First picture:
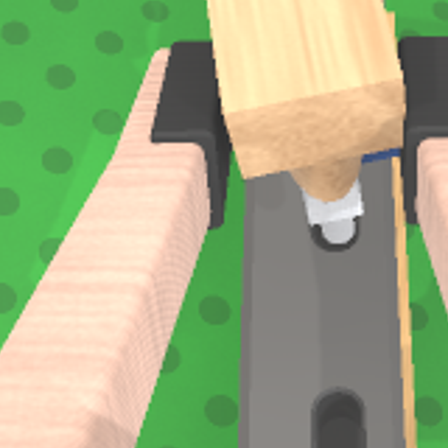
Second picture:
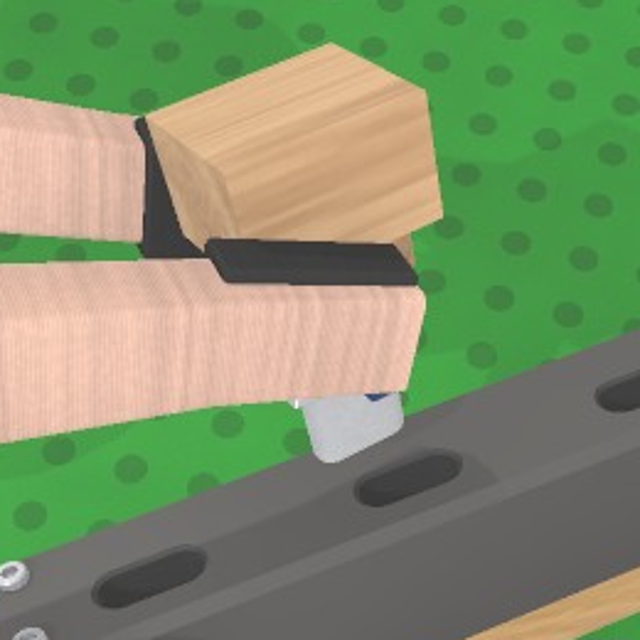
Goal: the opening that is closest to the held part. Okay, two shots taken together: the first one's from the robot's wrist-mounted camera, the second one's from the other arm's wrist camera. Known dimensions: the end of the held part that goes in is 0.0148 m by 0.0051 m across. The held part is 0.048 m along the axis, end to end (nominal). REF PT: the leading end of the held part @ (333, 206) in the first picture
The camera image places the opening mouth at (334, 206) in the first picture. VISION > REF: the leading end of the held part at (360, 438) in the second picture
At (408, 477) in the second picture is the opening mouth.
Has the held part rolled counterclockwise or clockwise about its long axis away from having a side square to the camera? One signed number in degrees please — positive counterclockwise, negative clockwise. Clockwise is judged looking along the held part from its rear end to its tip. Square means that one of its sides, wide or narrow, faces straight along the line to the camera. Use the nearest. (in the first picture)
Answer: +1
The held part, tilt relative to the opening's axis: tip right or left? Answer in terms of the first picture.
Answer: Right
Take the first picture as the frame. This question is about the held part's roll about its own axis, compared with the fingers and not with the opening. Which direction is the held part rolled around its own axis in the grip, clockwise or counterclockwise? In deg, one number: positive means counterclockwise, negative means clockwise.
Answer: +10
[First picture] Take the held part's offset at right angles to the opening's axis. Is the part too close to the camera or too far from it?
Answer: Too close
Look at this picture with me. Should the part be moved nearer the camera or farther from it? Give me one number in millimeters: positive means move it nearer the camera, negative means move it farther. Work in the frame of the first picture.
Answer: -6.2 mm
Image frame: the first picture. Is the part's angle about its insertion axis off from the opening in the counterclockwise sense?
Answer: Yes.
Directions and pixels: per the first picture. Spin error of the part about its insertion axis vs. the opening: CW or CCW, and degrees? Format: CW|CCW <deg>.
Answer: CCW 10
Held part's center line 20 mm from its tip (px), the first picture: (319, 137)
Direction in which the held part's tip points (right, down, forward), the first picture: [0.06, 0.59, 0.80]
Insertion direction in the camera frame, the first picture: [0.00, 0.60, 0.80]
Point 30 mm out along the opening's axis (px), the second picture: (378, 309)
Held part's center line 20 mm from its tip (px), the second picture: (331, 317)
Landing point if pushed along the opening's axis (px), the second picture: (371, 491)
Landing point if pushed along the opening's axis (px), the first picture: (335, 237)
